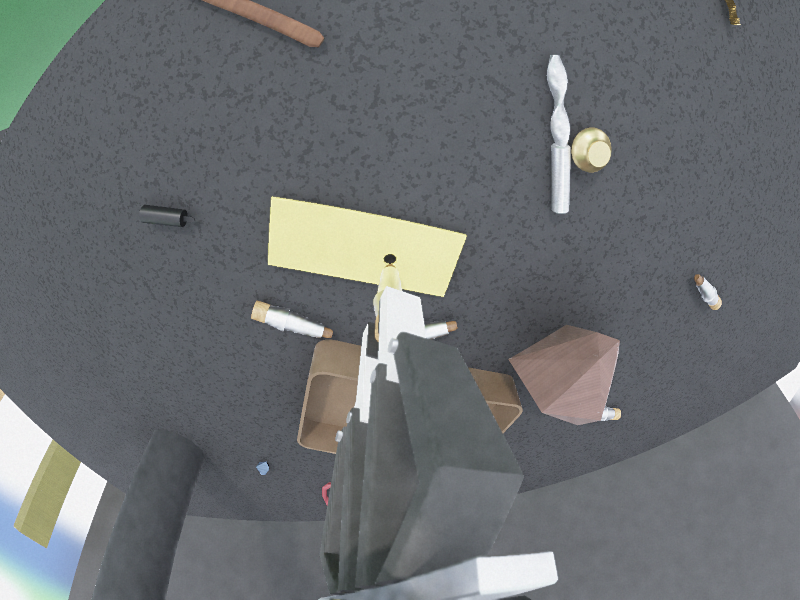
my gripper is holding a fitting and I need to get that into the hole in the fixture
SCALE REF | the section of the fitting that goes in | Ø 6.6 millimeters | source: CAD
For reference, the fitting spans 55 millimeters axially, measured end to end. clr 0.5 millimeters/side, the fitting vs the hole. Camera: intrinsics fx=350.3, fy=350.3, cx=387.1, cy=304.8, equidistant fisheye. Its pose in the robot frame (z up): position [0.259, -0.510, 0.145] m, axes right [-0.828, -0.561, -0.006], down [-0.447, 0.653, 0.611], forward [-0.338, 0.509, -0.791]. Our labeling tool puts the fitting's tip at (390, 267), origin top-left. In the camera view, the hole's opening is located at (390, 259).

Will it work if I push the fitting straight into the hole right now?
Yes. It's lined up and straight, so guide it straight in.
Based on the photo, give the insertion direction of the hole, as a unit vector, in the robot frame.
[0.00, 0.00, -1.00]
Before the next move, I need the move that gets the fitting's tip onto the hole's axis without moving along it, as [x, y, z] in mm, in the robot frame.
[0.0, 0.0, 0.0]
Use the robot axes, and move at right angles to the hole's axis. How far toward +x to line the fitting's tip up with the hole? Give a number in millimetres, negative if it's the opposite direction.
0.0
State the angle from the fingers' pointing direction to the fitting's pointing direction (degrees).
0.0°
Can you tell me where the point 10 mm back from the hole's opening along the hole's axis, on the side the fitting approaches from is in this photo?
(390, 269)
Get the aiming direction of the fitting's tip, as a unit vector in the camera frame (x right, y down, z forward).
[0.01, -0.61, 0.79]
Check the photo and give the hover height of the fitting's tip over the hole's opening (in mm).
8.3 mm
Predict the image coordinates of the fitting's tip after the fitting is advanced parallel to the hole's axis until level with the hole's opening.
(390, 259)
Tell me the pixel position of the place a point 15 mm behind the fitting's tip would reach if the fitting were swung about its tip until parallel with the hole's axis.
(390, 282)
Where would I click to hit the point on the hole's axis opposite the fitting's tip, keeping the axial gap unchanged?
(390, 267)
